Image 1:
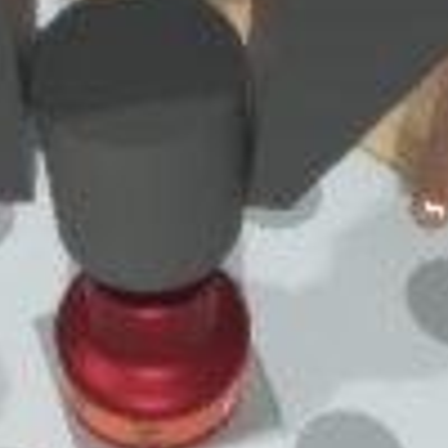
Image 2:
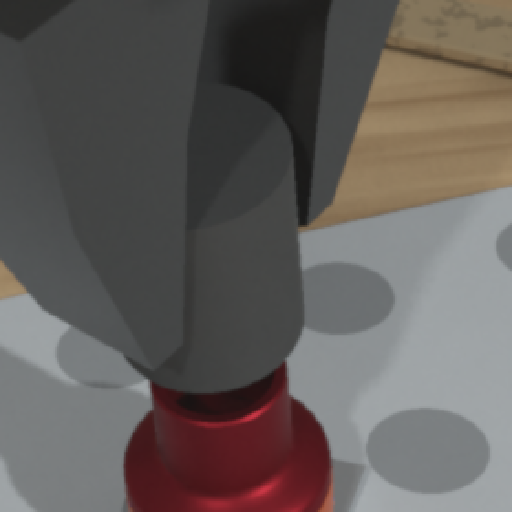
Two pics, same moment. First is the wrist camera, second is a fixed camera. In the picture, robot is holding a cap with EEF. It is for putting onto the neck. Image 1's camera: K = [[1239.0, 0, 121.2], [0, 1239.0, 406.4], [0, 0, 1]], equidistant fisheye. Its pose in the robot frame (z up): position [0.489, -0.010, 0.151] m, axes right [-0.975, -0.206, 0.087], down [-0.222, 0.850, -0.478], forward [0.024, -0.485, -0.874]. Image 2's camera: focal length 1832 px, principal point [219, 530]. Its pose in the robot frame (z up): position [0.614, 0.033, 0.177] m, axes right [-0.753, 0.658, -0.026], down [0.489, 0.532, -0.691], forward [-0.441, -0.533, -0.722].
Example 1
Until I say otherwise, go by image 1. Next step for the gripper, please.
Tilt the cap's back end 2° right, pivoting on its leading end. Move the cap 0.5 mm closer to the camera. Then guide it straight on.
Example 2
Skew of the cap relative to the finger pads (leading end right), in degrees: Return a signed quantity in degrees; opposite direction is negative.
4
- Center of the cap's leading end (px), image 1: [149, 211]
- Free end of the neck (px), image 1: [150, 255]
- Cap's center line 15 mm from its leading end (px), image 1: [143, 142]
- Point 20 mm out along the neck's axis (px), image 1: [148, 168]
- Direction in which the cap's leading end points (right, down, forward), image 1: [0.07, 0.44, 0.89]
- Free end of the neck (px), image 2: [217, 371]
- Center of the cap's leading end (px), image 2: [209, 320]
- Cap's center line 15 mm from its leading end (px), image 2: [198, 241]
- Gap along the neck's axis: 9.7 mm
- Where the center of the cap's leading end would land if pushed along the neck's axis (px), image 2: [214, 369]
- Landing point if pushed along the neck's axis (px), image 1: [150, 252]
